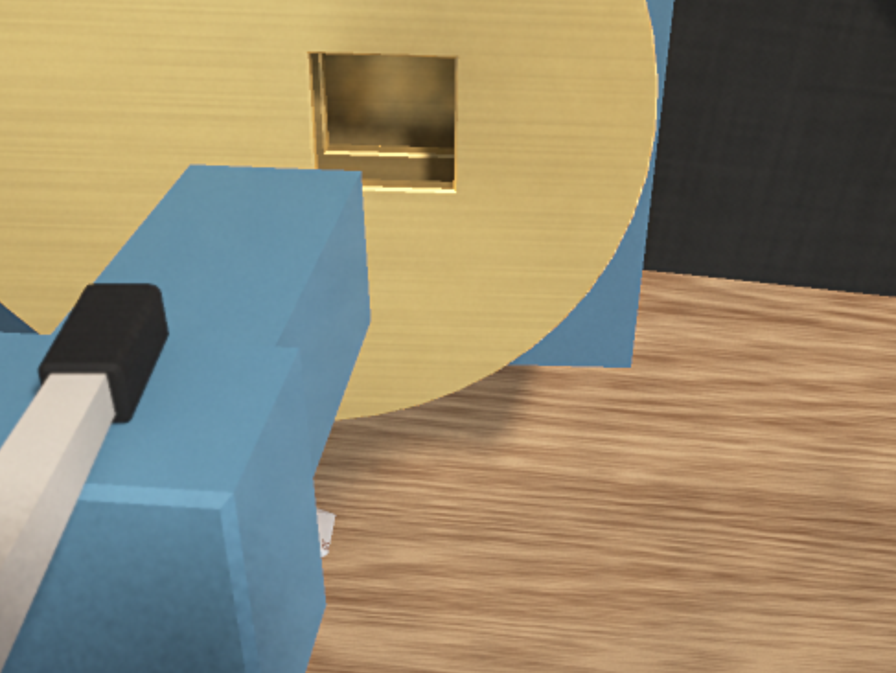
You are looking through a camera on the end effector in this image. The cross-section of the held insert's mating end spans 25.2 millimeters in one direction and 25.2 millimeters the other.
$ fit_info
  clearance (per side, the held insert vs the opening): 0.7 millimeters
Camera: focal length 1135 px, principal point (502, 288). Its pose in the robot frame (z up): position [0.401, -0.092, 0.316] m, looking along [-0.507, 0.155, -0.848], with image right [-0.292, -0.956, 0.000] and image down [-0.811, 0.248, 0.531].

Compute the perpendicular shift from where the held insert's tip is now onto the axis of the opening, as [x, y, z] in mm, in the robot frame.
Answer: [-4.4, -9.7, 0.0]

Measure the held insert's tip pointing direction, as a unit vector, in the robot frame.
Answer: [-0.06, -0.08, -1.00]

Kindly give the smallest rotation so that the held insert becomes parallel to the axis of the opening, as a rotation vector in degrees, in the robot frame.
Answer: [4, -4, 0]

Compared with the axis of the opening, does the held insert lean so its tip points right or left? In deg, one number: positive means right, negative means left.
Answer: 6

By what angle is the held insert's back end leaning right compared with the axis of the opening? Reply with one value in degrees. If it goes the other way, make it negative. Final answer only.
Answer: -6

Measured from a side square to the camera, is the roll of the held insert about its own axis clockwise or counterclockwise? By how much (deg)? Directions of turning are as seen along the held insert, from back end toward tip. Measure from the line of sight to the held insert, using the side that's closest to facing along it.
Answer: 30° counterclockwise

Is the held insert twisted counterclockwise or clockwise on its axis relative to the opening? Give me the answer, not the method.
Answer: counterclockwise

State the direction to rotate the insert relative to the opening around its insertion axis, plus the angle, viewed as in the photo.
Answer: clockwise, 2°

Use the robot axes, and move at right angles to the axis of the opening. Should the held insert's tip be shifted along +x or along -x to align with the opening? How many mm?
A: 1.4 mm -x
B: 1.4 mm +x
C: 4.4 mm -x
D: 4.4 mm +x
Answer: C

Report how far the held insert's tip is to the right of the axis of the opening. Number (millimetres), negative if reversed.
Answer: -10.5

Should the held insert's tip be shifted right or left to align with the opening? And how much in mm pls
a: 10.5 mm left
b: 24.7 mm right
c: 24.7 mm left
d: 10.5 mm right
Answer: d

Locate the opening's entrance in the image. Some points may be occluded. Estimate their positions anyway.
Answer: (383, 124)

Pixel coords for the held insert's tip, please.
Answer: (284, 242)

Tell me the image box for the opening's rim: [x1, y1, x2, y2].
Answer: [307, 54, 455, 190]

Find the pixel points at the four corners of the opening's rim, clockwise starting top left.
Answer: (307, 54), (455, 59), (453, 190), (315, 186)

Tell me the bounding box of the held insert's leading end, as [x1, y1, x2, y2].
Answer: [198, 167, 366, 312]

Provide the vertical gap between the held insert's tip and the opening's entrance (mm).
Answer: 46.4

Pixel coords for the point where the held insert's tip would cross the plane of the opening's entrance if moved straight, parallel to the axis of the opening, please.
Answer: (325, 118)
